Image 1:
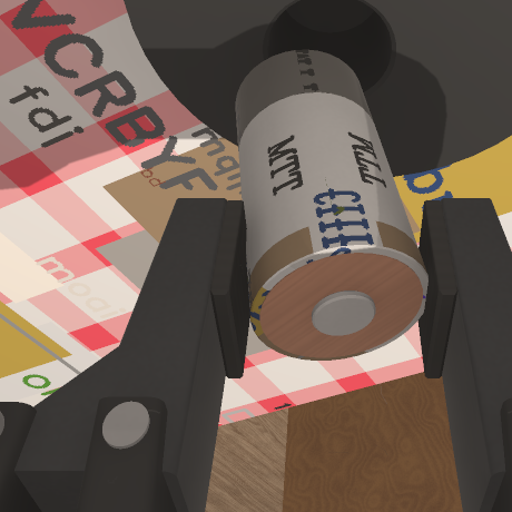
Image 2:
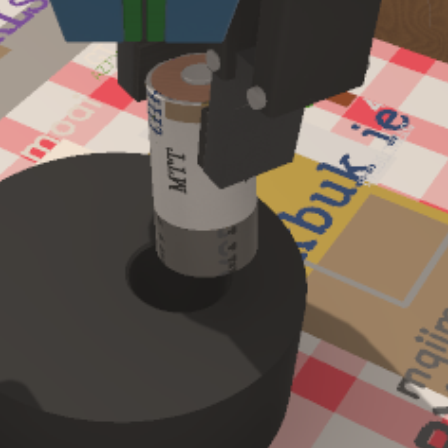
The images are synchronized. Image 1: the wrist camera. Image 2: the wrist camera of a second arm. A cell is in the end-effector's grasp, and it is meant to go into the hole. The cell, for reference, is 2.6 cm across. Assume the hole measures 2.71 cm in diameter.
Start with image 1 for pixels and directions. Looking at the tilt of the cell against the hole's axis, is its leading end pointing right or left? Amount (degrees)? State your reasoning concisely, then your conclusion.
Leading end at (299, 103)
50 mm back along its center line: (342, 309)
If it were straight, that would be at (284, 313)
The difference has a component of 58.6 px right
At about 7.09 px/mm, that's 58.6 / 7.09 = 8.3 mm
Its back end leans asin(8.3 / 50) = 10° that way, so its leading end points left
So: 10° left
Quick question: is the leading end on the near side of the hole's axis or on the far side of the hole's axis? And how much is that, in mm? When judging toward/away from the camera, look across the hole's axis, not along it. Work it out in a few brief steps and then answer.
Image 1: leading end at (299, 103), hole at (329, 53)
Image 2: leading end at (206, 247), hole at (178, 273)
Let g be the gap along the axis, d the offset away from image 1's camera, and s the offset to the right in image 1
s ≈ -5.9 mm
In image 1 it looks 10.3 mm out along the axis: 0.52 g + 0.85 d + 0.03 s = 10.3
In image 2 it looks 6.8 mm across the axis (right is positive): 0.85 d - 0.53 s = 6.8
Solving: g = 13.1 mm, d = 4.3 mm
So: 4.3 mm to the far side
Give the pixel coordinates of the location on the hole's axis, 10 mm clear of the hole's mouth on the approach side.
(329, 78)
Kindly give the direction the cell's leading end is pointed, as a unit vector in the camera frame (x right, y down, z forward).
[-0.17, -0.59, 0.79]
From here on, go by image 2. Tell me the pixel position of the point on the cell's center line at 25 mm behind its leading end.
(203, 166)
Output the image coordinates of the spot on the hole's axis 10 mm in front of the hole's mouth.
(180, 247)
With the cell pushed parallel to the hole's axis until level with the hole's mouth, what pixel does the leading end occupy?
(203, 282)
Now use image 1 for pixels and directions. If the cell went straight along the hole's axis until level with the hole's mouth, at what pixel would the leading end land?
(302, 68)
